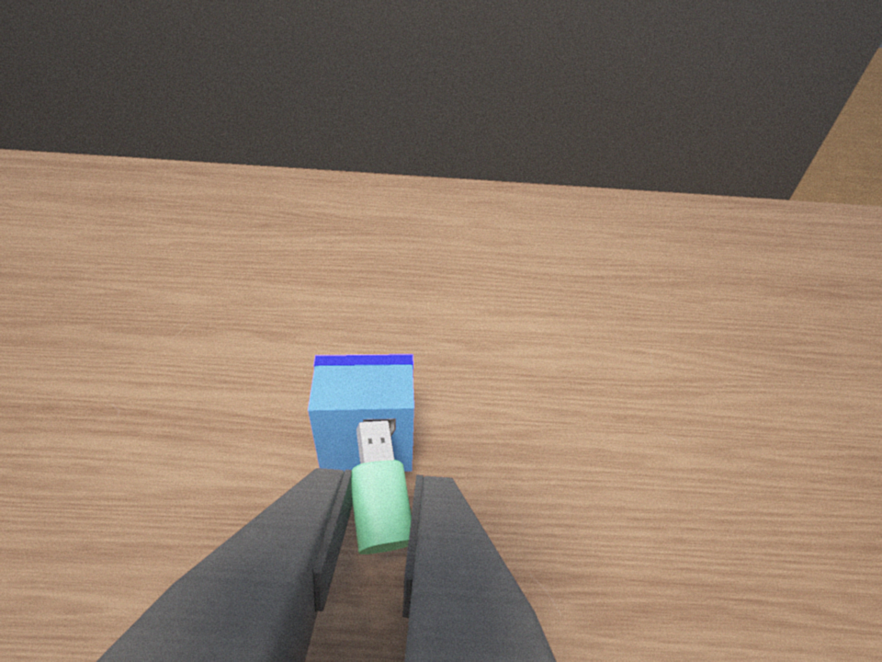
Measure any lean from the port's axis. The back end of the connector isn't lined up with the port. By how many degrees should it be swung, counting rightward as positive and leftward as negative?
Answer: -9.3°

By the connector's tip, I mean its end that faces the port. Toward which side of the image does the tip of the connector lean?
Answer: Left

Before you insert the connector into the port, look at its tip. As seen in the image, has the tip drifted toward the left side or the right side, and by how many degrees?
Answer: The left side, 9.3 degrees

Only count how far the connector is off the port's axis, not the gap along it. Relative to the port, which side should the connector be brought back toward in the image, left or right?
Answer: Right

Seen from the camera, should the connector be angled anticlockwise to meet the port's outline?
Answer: Yes

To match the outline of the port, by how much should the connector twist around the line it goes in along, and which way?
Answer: Anticlockwise, 14.4°.

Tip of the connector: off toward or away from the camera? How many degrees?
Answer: Toward, 13.9°

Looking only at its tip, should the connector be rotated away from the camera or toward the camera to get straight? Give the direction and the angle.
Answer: Away from the camera, 13.9°

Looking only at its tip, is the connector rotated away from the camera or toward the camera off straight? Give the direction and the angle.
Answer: Toward the camera, 13.9°

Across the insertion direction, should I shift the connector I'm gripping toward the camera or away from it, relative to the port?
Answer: I should shift it away from the camera.

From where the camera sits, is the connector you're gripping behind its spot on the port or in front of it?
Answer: In front

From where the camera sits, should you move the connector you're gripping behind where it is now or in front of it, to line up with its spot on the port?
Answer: Behind
